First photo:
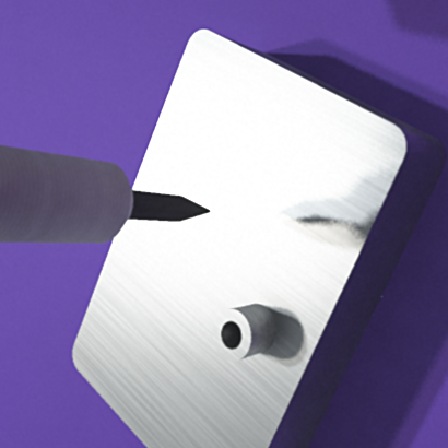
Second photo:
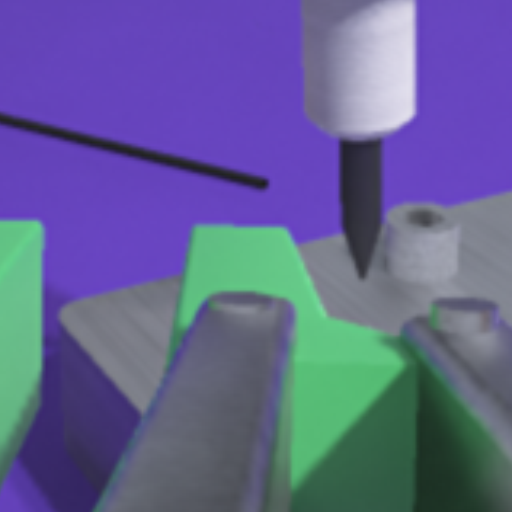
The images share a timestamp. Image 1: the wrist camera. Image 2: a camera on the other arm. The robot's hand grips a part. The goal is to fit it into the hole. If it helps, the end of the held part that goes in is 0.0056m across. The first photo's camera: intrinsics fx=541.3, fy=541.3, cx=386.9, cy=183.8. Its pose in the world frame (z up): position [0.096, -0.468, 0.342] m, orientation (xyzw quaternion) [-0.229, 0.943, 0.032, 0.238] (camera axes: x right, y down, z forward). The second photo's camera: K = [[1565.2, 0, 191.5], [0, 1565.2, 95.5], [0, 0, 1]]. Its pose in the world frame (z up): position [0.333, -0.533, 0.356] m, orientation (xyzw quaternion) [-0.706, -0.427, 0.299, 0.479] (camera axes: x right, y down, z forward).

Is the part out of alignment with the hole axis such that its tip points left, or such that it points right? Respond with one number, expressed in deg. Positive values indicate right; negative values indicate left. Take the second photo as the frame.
+2

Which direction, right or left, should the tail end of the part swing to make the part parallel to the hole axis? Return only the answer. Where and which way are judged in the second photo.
right

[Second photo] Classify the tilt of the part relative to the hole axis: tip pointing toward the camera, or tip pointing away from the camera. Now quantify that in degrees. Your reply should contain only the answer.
2 degrees away

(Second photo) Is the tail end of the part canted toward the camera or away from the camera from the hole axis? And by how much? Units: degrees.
2 degrees toward

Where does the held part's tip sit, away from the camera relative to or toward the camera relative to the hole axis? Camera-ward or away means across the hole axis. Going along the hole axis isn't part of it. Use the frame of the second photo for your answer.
toward

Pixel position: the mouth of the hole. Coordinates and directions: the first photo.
(231, 335)

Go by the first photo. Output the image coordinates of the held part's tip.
(209, 211)

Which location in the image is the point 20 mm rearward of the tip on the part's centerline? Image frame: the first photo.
(128, 204)

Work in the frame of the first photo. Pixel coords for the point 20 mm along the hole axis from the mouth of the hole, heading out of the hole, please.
(151, 356)

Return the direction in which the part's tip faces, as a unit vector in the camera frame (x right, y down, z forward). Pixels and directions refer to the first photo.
[0.45, 0.11, 0.89]

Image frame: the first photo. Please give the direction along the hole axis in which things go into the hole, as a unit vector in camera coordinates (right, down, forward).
[0.46, 0.05, 0.89]

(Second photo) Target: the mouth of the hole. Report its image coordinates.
(422, 217)

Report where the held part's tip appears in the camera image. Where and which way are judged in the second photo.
(362, 278)

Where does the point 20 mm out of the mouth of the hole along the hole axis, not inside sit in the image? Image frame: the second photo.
(428, 94)

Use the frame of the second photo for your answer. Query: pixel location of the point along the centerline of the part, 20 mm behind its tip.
(360, 145)

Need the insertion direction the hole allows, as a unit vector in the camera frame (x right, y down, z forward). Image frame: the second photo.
[0.01, 0.93, 0.36]

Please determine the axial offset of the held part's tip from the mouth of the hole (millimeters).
2.6

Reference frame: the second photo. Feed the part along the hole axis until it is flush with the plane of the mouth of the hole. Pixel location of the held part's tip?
(362, 295)

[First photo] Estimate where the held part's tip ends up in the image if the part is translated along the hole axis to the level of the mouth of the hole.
(218, 211)
